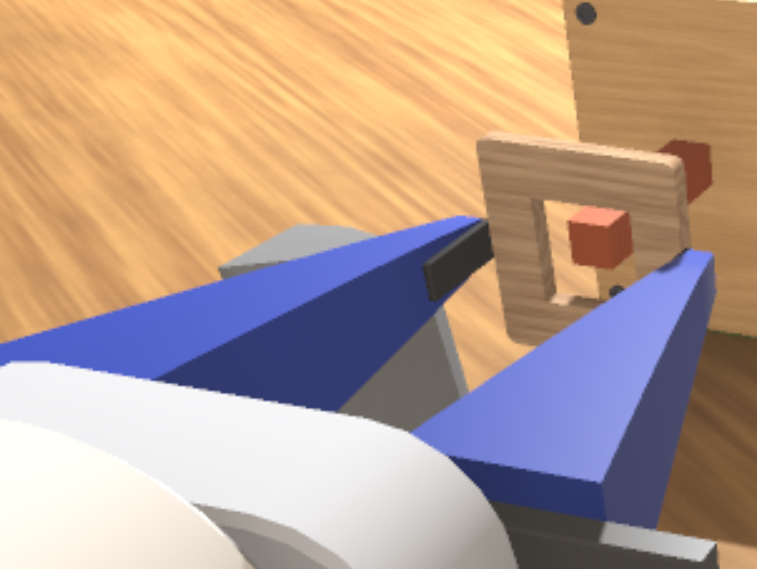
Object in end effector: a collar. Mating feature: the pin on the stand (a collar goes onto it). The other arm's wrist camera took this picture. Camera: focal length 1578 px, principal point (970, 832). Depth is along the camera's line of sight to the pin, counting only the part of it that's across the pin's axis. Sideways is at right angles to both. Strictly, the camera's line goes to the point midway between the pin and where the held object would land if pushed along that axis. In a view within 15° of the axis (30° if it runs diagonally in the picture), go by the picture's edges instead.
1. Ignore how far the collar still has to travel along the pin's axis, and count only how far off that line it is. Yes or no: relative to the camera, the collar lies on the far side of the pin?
No
